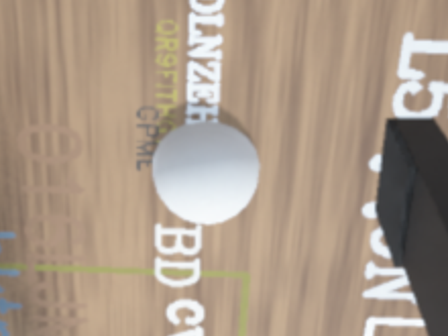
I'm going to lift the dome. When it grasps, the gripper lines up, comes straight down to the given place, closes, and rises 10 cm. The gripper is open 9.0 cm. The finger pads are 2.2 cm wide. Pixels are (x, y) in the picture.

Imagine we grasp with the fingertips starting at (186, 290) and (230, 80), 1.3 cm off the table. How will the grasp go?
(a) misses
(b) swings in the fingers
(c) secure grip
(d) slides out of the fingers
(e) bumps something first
d
